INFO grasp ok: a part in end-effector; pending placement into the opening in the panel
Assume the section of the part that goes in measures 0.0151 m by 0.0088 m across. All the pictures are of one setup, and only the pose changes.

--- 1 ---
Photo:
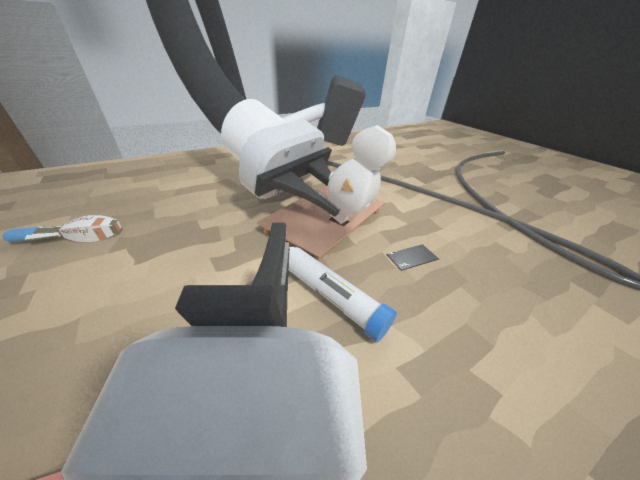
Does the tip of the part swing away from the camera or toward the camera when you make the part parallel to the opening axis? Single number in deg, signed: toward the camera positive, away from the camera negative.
+7
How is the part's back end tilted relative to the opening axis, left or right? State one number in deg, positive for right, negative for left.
+17
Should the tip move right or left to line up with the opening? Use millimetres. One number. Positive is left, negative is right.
-1.5
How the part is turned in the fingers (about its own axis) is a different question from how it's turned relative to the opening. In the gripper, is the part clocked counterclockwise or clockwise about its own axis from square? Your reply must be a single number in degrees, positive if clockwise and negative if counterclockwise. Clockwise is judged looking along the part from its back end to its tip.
+1
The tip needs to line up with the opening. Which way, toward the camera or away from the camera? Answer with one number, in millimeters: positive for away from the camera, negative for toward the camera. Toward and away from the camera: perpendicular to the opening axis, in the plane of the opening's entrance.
-0.9
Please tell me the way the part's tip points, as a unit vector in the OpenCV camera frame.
[-0.32, 0.64, 0.70]
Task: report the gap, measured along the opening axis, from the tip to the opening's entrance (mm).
2.6 mm

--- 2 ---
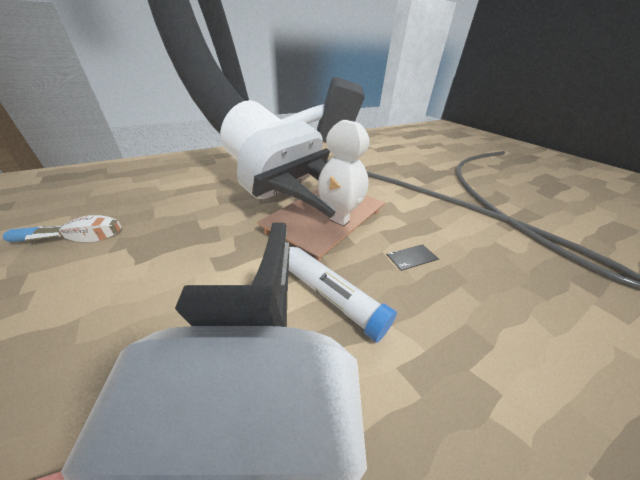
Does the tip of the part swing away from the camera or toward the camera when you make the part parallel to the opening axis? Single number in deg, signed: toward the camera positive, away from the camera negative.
0
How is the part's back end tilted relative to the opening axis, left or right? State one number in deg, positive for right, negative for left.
0
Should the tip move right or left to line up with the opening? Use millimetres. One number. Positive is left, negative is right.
0.0
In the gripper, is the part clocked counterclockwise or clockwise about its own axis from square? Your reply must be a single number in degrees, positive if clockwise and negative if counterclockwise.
0
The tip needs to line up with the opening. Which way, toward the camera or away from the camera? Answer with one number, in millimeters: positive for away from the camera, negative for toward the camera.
0.0
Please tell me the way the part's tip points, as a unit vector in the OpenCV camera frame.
[-0.04, 0.79, 0.62]
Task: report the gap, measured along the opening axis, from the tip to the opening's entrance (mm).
0.1 mm

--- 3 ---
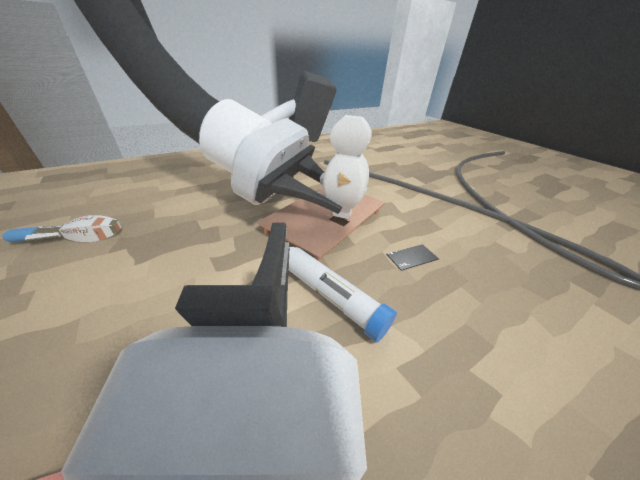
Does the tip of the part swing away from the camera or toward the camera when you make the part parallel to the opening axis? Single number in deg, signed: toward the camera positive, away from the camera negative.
0
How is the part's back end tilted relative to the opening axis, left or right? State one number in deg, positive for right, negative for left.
0
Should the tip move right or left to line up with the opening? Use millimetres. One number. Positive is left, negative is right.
+2.0
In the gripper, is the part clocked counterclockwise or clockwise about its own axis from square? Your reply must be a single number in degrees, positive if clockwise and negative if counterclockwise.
-4
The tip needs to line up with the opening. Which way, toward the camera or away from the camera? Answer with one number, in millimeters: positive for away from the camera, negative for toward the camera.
-5.9
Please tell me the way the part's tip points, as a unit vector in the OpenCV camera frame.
[-0.04, 0.79, 0.62]
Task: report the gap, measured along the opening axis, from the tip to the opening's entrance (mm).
2.4 mm

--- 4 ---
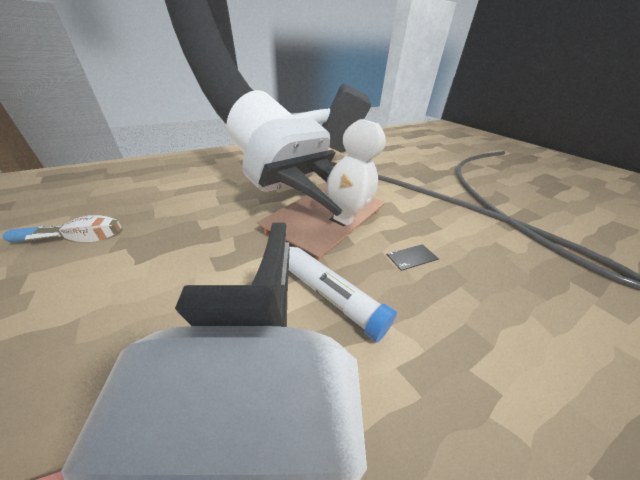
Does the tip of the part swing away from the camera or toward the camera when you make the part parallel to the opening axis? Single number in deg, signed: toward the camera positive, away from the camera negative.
-4
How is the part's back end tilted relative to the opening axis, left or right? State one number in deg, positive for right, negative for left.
+7
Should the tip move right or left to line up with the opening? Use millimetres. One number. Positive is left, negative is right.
+3.1
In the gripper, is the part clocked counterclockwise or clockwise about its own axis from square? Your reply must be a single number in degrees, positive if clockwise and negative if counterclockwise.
0
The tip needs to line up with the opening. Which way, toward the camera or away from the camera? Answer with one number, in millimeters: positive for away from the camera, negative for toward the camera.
+1.4
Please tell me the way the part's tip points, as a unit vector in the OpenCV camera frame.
[-0.18, 0.81, 0.56]
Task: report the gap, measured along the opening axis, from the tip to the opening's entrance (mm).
1.2 mm

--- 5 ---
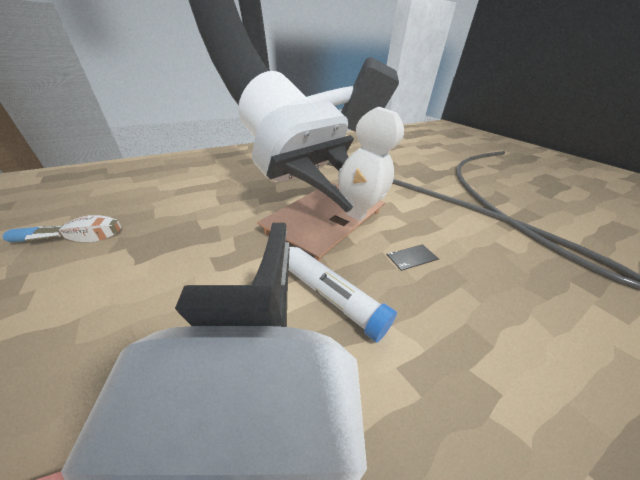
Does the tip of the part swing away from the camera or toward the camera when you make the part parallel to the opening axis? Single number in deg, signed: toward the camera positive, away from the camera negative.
+3
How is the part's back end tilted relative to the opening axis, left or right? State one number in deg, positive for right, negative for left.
+6
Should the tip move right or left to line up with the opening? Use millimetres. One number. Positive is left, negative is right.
+13.1
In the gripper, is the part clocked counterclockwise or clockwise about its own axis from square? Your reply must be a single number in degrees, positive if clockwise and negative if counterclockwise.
-7
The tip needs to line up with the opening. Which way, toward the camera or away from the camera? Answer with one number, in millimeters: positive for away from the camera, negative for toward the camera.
+6.7
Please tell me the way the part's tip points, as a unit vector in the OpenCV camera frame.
[-0.14, 0.74, 0.66]
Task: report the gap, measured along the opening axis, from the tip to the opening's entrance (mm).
11.6 mm

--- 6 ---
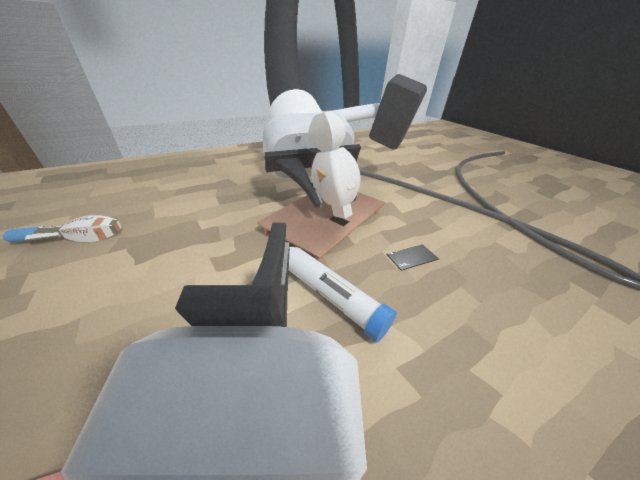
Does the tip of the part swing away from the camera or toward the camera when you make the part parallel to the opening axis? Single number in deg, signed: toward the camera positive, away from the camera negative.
-11
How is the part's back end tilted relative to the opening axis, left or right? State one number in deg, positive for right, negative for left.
-17
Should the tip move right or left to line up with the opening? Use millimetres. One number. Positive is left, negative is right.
+2.8
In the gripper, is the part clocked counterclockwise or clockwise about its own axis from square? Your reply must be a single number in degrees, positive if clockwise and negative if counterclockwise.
-15
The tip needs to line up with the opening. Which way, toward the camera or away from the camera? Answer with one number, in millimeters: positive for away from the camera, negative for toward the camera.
+1.7
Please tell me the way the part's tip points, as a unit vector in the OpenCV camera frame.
[0.22, 0.88, 0.42]
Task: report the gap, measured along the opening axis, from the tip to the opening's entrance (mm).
6.7 mm

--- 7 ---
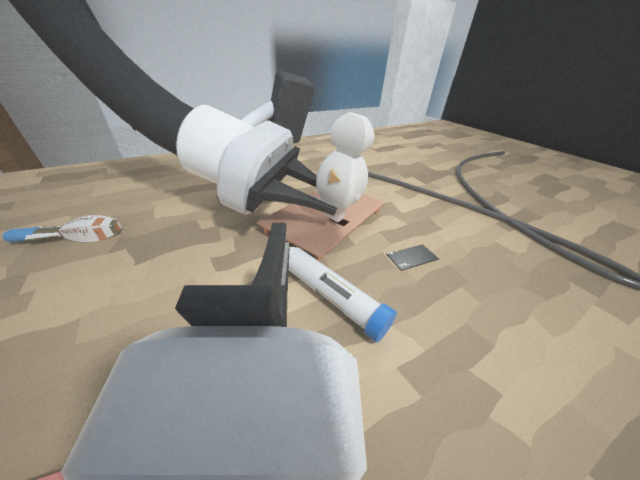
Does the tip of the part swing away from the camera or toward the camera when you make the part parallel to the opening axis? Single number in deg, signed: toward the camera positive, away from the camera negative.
-2
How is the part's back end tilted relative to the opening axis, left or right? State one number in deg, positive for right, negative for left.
+7
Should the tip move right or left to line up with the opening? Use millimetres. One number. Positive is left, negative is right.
-5.3
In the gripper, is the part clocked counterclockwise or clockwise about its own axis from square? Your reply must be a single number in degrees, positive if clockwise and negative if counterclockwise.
+24
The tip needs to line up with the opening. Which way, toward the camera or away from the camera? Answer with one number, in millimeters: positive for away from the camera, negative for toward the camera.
+3.6
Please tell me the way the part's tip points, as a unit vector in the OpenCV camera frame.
[-0.16, 0.79, 0.60]
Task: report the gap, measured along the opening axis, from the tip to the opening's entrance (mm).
5.7 mm

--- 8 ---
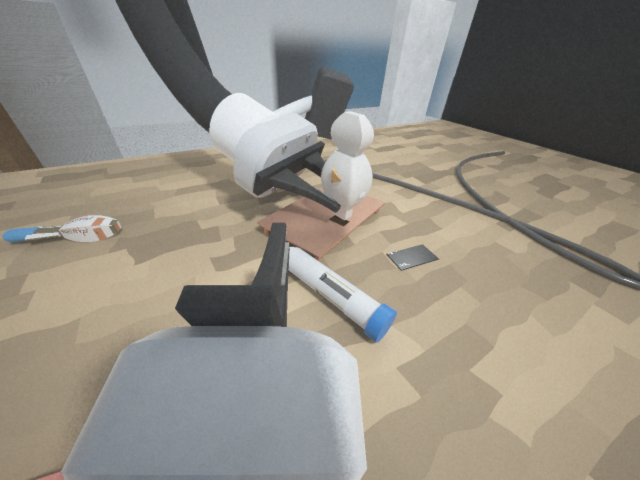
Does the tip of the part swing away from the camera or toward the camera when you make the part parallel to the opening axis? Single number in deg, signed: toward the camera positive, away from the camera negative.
+1
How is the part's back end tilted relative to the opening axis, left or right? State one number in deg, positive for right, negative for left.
0
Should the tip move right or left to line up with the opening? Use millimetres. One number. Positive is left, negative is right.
+1.7
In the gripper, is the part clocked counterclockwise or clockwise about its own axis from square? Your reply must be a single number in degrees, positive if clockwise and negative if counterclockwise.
+15
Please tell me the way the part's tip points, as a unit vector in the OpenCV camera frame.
[-0.05, 0.77, 0.63]
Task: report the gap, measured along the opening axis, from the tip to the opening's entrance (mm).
5.9 mm
